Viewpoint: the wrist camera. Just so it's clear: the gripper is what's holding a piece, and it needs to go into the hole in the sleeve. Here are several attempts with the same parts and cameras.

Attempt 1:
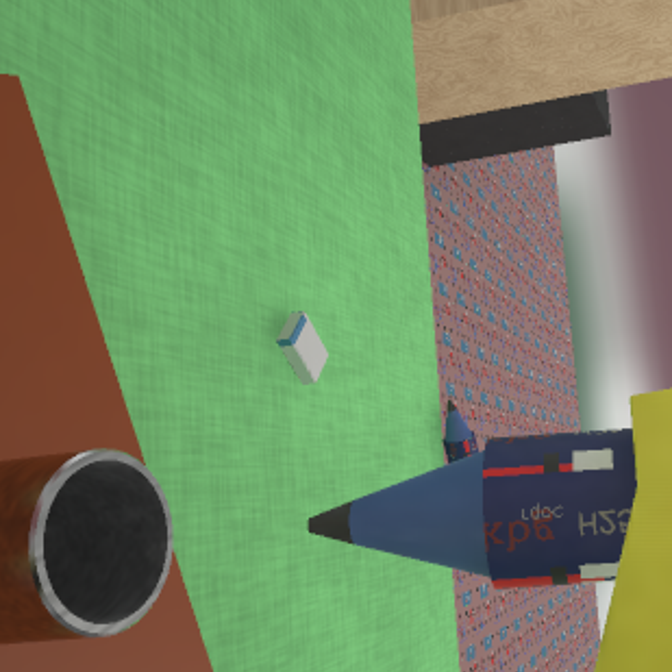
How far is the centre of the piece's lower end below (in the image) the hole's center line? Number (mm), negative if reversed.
0.5
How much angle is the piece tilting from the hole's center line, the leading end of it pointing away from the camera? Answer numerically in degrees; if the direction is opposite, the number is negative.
-11.7

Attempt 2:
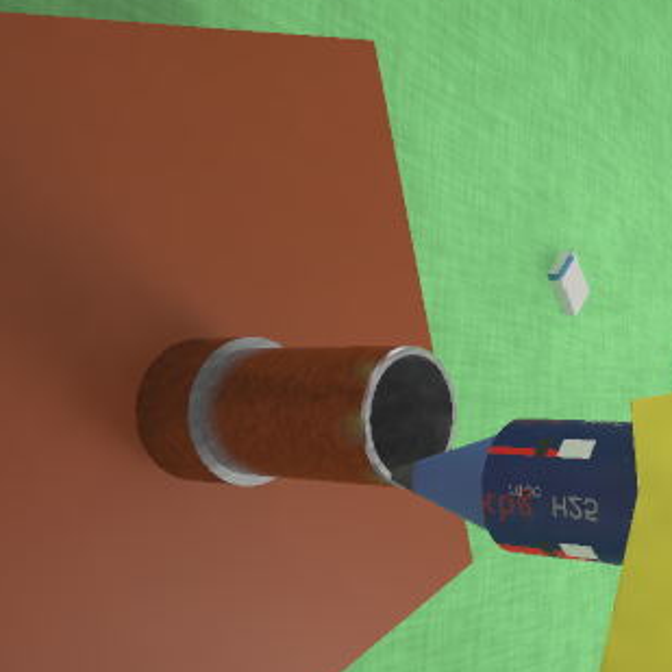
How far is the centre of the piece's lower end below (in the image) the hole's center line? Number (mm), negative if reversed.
9.4
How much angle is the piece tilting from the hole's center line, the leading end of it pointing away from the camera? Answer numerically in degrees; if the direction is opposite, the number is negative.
0.0

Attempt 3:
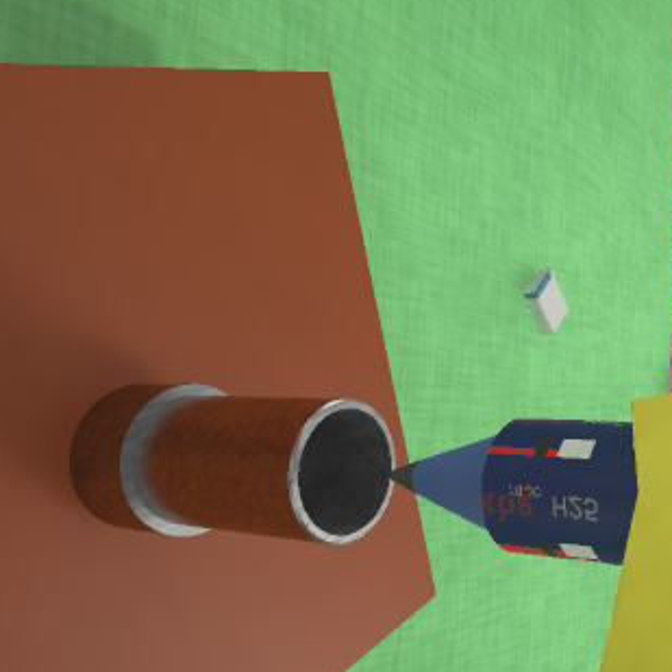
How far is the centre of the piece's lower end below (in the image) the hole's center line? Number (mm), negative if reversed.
0.0
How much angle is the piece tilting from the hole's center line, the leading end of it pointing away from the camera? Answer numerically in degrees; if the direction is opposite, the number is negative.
0.0

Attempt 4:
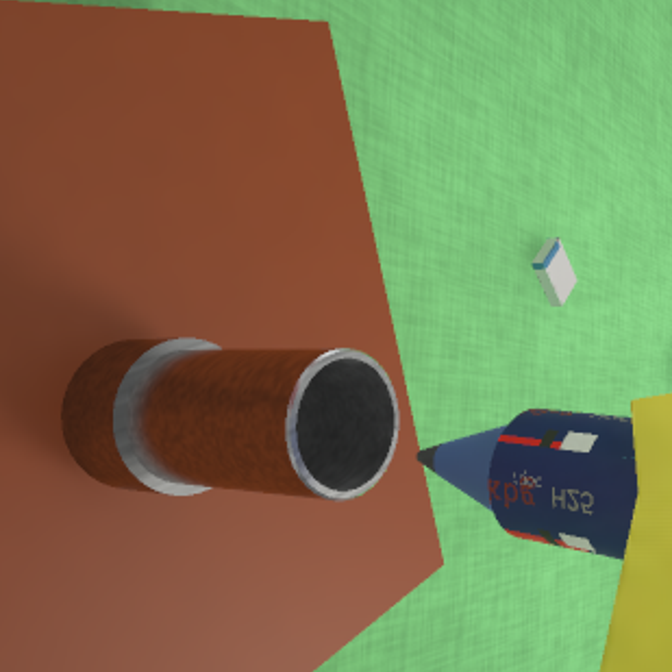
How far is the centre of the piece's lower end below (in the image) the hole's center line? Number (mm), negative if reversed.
4.2
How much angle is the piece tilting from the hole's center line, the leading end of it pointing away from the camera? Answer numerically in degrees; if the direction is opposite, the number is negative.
5.9

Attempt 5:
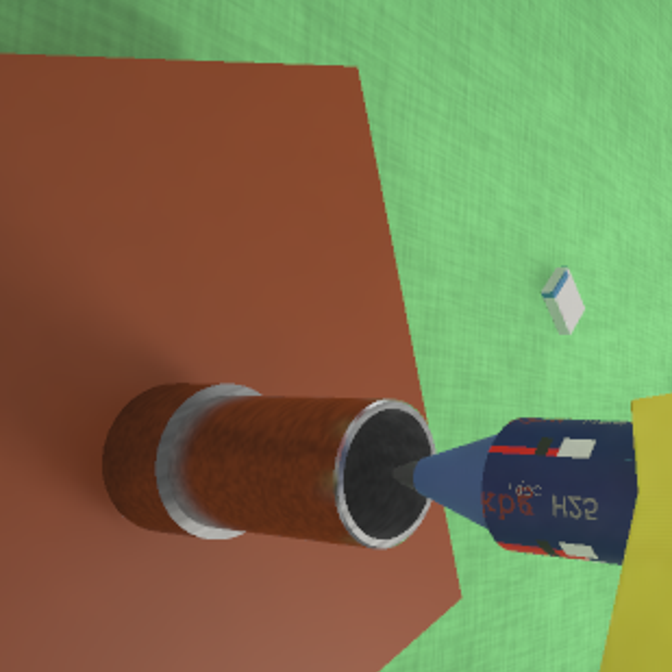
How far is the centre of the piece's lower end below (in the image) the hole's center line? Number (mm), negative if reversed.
-0.1
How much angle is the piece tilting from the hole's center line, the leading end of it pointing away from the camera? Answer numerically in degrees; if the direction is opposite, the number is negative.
0.5

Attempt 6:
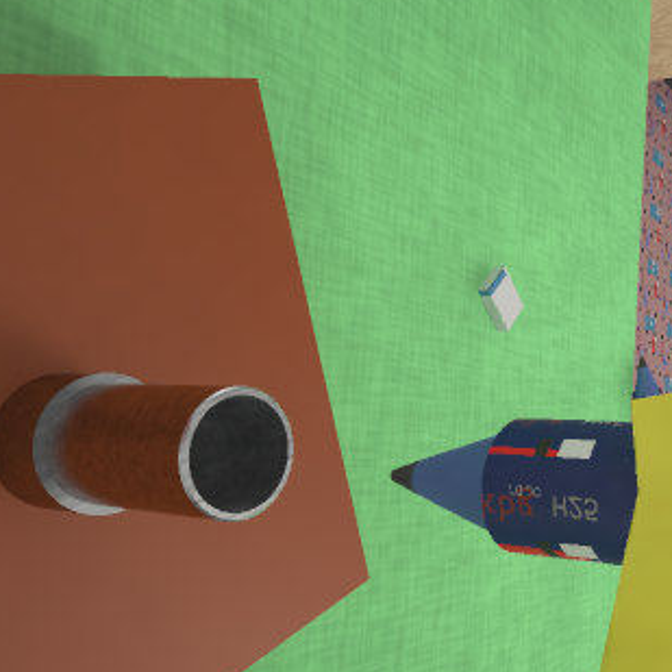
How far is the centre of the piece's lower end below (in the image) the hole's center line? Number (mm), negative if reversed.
1.5
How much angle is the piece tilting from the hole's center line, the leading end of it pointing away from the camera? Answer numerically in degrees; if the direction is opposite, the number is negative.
0.1

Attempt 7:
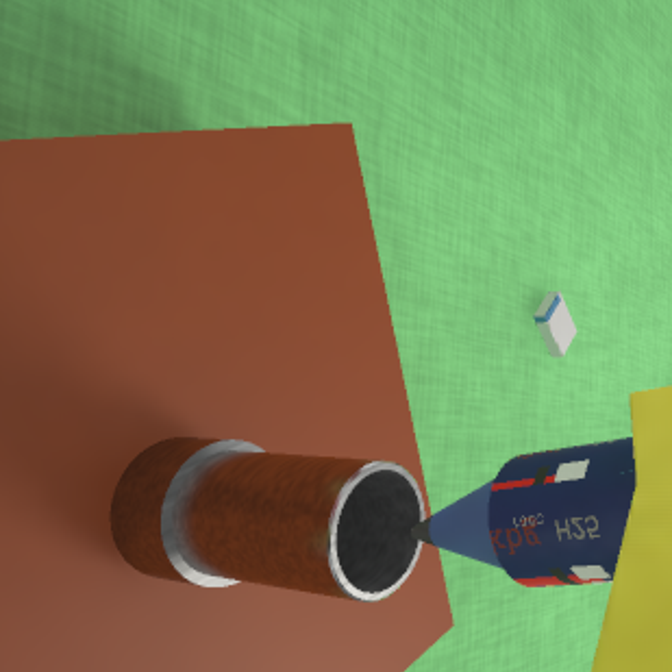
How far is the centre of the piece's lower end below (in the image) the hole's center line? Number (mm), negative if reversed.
-0.3
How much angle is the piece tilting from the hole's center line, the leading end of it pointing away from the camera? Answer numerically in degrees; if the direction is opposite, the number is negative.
6.4

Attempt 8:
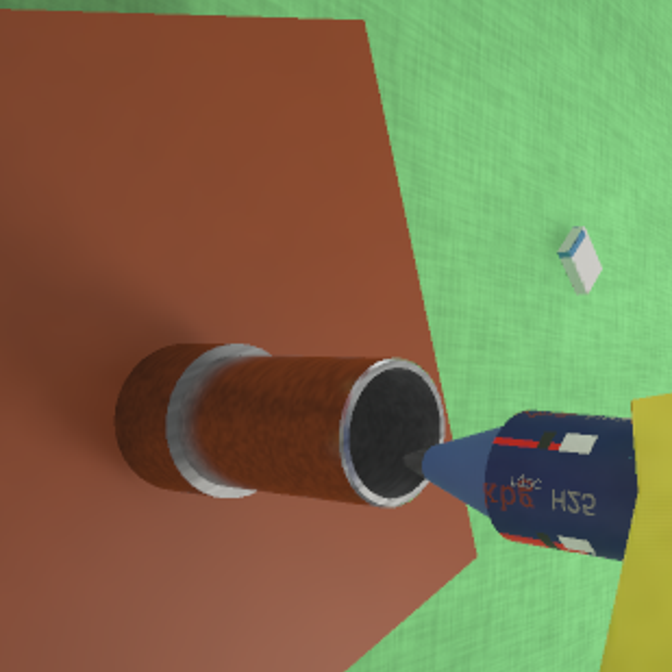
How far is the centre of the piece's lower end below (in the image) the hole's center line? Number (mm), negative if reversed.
4.1
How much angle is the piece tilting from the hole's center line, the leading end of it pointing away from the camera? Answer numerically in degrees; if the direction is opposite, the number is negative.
1.6
